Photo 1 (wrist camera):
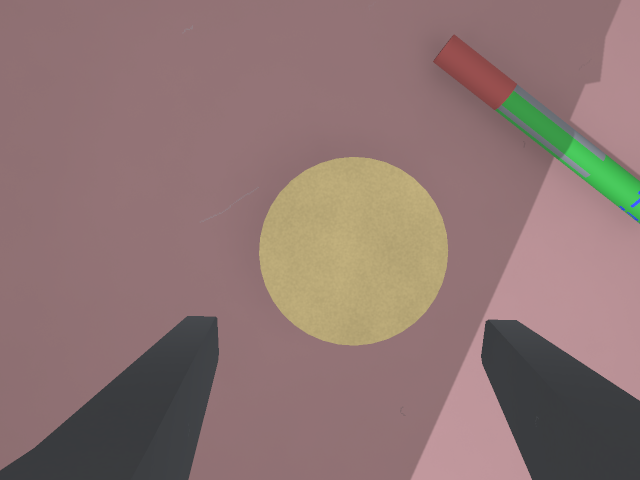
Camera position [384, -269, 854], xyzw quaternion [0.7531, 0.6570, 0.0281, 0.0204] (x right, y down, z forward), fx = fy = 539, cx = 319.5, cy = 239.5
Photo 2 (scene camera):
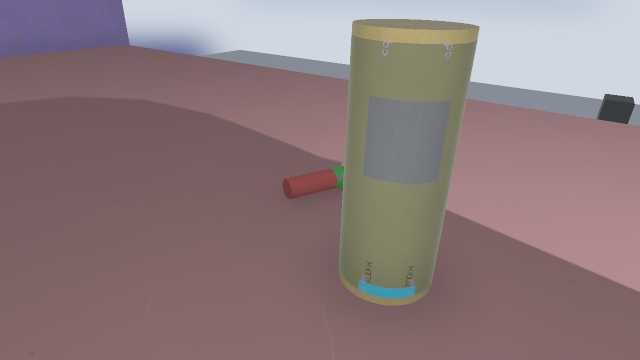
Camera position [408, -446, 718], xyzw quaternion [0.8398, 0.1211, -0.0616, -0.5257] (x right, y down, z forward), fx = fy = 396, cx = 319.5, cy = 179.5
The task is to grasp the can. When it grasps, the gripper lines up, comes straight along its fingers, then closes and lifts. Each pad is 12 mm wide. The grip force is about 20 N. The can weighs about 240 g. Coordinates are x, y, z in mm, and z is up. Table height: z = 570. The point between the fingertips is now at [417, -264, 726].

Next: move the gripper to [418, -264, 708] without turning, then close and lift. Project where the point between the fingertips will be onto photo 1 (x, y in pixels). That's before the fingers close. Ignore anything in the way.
[346, 324]

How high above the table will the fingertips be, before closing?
138 mm

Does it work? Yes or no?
No

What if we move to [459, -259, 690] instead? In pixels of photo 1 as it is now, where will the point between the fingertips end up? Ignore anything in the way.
[375, 438]

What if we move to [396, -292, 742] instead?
[213, 276]

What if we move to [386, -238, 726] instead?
[441, 197]
